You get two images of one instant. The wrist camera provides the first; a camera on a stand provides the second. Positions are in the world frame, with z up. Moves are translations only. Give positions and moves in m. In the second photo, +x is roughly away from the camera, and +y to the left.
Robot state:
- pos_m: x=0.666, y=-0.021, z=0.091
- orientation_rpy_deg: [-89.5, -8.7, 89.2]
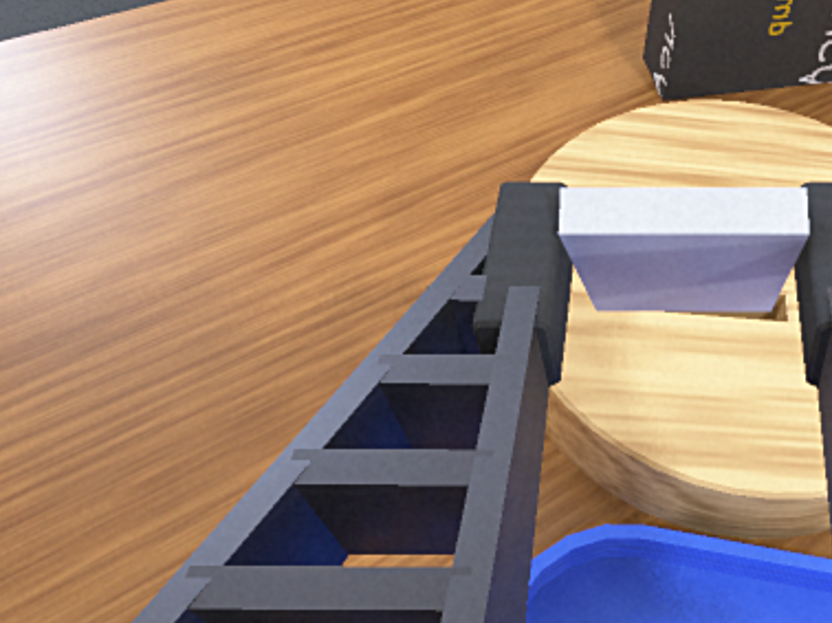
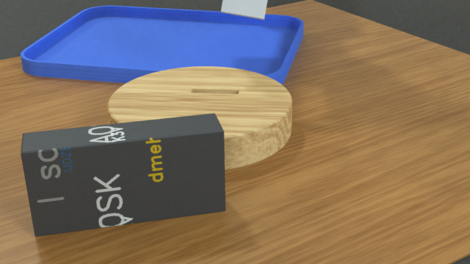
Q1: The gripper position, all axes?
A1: x=0.666, y=-0.021, z=0.091
